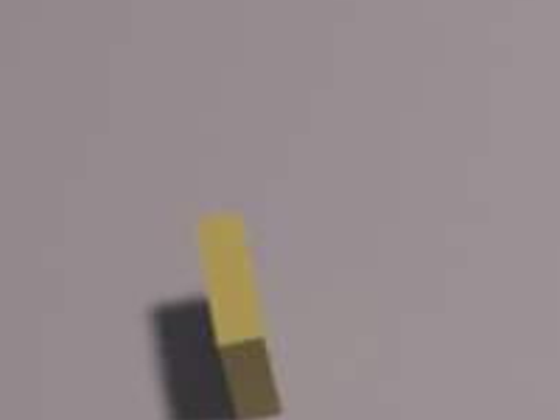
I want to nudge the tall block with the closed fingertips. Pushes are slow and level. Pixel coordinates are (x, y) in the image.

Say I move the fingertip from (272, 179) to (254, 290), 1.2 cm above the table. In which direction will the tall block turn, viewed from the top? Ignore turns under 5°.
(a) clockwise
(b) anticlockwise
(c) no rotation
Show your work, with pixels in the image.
In the image, it goes mostly down.
The center of mass is at (239, 319). Projected to the push's height, it's at (245, 343).
The push's line passes through the center of mass.
Pushing down, through the center of mass, slides it with almost no turn.
Answer: c
